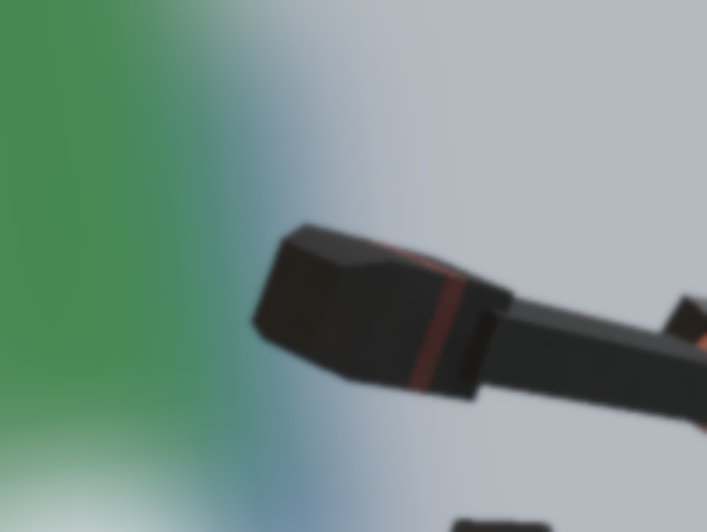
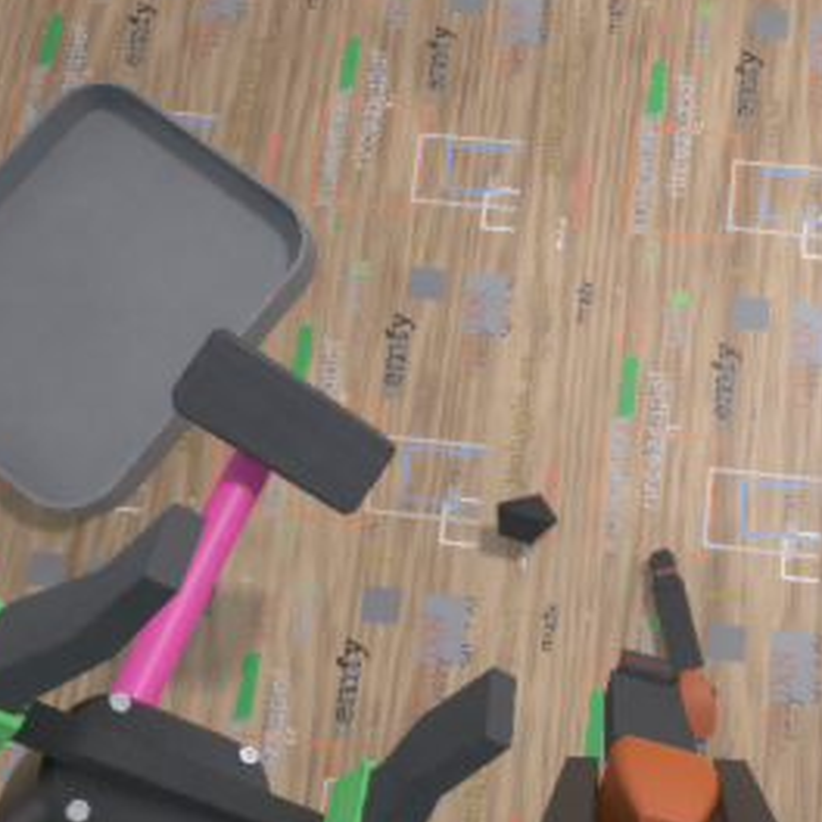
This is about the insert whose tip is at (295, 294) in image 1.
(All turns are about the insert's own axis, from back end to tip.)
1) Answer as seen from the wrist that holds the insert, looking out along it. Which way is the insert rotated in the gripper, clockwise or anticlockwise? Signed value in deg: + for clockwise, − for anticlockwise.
15
